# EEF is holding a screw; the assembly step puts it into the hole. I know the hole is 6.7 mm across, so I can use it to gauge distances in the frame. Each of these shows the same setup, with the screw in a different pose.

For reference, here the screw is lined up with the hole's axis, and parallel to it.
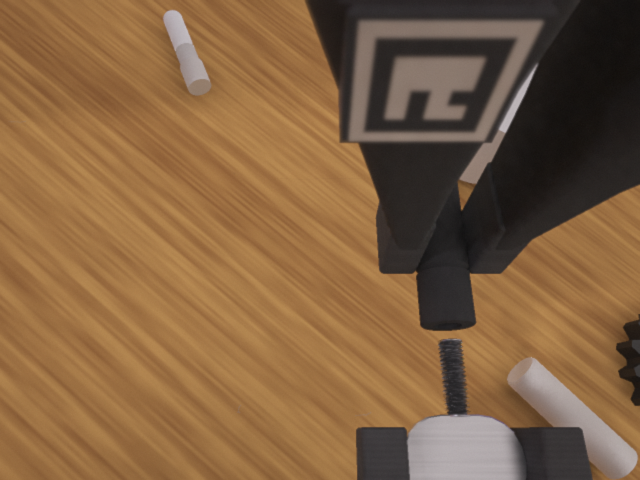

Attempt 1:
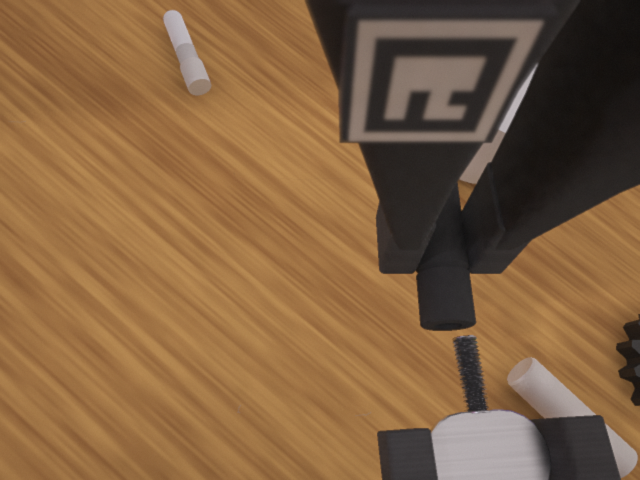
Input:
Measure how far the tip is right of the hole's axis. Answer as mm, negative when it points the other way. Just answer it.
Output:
3.4
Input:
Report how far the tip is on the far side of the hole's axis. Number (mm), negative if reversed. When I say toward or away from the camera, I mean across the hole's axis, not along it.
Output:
1.1
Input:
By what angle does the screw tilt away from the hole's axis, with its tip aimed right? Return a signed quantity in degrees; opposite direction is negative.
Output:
-4
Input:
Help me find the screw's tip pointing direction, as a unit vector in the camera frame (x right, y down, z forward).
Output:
[-0.07, -0.92, 0.38]

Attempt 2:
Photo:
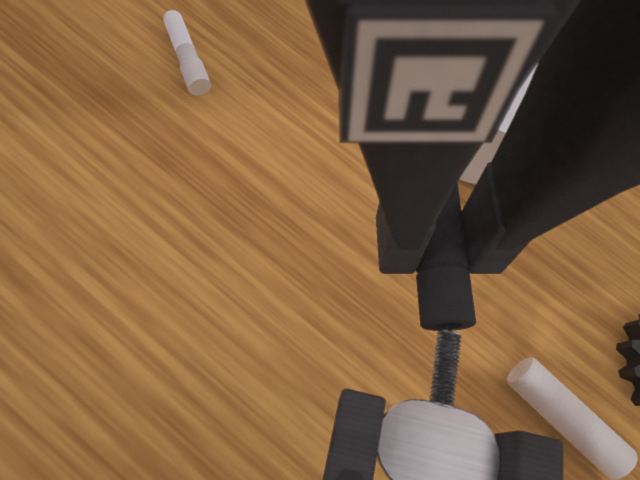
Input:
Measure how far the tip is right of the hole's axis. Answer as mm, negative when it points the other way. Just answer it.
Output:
0.1
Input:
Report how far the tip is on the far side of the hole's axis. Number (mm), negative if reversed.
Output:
-0.3
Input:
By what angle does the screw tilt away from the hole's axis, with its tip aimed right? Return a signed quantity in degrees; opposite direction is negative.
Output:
12
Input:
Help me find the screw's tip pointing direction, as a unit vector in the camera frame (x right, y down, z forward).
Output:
[0.23, -0.88, 0.42]

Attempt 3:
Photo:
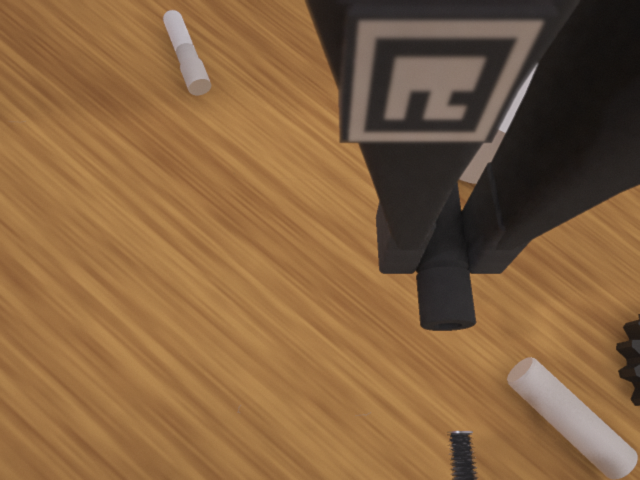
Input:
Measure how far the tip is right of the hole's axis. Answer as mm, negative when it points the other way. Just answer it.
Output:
0.0
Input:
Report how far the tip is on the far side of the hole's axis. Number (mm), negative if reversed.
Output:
0.0
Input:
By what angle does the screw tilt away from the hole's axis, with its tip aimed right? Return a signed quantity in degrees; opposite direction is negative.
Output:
0
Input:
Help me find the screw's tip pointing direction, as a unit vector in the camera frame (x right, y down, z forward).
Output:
[0.00, -0.92, 0.39]

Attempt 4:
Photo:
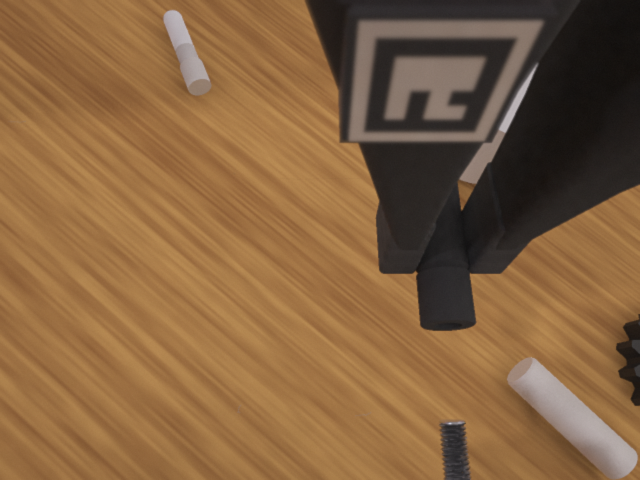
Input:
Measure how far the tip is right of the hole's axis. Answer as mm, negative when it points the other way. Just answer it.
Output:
-1.4
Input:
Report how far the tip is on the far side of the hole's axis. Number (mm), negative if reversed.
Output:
-3.6
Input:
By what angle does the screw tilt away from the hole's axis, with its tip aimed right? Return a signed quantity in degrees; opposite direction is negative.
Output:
0
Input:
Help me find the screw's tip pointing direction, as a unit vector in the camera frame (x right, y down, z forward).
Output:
[-0.02, -0.96, 0.28]

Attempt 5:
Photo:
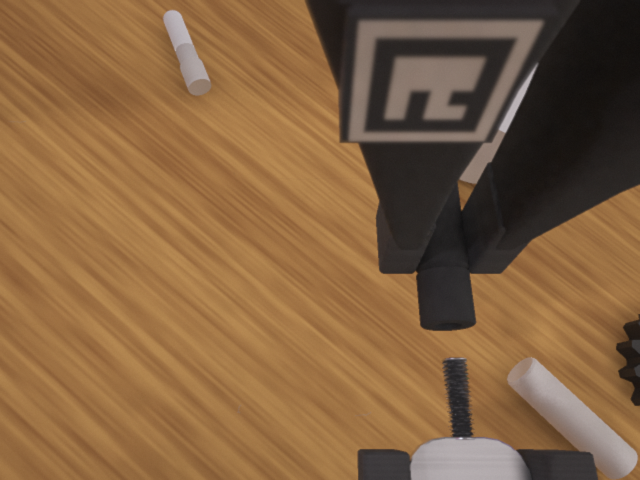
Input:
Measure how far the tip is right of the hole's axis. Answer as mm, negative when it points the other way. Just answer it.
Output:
0.5
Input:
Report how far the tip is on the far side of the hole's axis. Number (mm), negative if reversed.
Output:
-1.8
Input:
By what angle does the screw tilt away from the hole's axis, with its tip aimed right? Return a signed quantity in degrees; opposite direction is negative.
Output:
0
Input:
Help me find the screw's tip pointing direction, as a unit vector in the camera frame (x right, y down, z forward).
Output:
[0.00, -0.92, 0.39]

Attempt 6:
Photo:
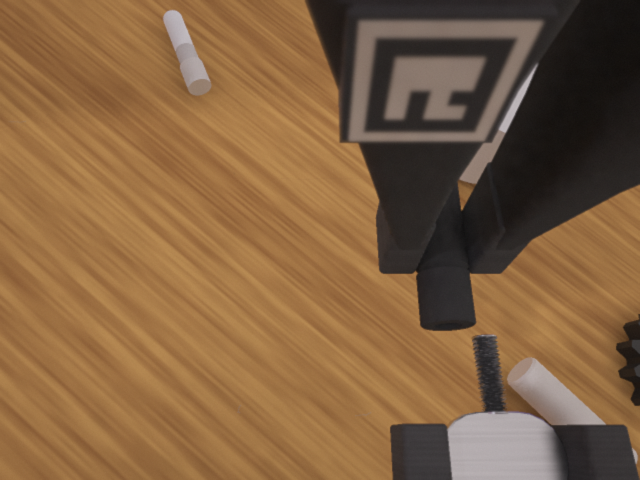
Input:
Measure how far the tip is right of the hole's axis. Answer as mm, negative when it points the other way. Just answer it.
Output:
7.8
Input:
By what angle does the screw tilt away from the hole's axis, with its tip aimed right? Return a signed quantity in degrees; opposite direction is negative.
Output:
-1
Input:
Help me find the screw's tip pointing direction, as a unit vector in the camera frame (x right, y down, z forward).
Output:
[-0.01, -0.92, 0.39]

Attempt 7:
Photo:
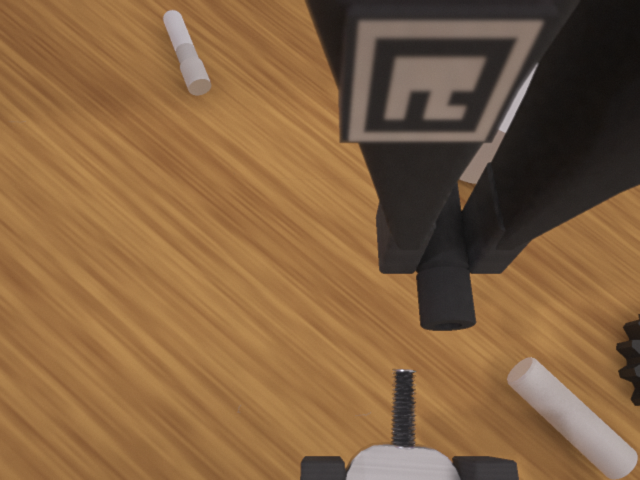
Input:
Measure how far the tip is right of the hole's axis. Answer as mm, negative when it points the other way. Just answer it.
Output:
-11.2
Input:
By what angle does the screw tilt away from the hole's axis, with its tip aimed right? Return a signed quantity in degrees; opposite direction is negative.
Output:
5
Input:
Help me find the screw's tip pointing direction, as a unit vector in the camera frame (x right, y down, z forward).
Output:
[0.06, -0.97, 0.25]
